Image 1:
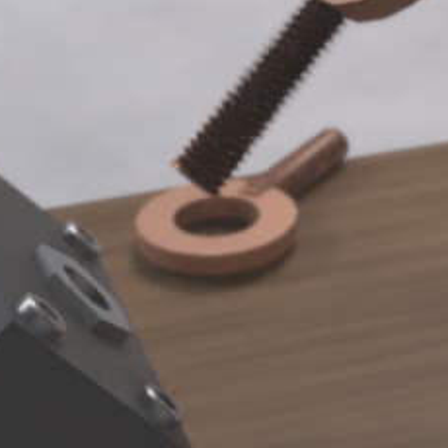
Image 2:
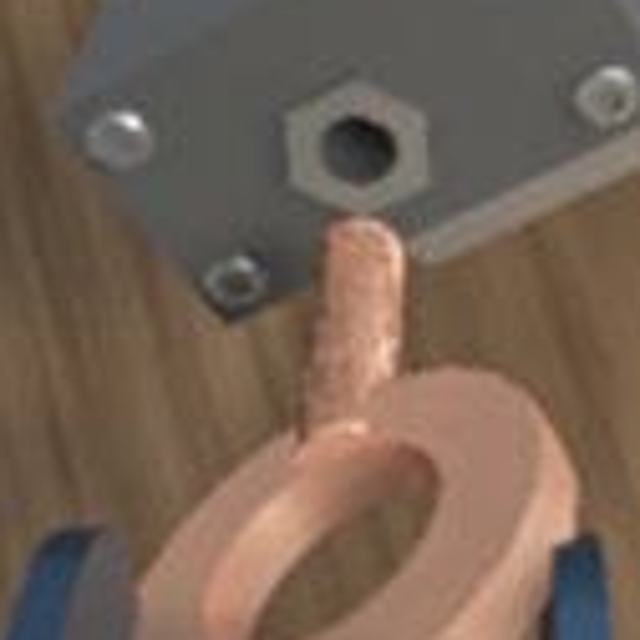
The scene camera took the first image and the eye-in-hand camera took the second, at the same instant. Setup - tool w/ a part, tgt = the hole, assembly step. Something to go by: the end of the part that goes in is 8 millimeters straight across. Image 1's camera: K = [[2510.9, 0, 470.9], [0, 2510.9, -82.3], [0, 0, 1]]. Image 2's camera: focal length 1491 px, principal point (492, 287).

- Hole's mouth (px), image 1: (87, 288)
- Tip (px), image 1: (193, 180)
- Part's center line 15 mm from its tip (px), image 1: (265, 88)
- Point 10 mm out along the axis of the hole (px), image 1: (141, 232)
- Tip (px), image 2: (360, 255)
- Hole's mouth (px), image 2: (357, 151)
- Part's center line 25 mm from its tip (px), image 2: (351, 403)
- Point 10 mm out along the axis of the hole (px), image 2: (351, 202)
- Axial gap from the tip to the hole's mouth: 19.1 mm
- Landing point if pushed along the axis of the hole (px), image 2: (372, 152)
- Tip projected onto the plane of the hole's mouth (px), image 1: (89, 287)

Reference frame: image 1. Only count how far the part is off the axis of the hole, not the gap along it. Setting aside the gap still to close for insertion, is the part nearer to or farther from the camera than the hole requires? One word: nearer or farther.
farther

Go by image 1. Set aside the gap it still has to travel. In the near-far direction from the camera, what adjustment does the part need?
Move it nearer the camera.

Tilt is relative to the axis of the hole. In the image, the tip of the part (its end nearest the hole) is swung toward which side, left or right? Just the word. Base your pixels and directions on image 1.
right

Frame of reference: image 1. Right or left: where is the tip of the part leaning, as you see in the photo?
right

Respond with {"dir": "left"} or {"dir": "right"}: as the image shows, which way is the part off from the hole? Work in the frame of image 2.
{"dir": "right"}

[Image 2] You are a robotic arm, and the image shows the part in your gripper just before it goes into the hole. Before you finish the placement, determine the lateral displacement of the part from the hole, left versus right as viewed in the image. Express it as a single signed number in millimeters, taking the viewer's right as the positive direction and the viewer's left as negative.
+1.5 mm
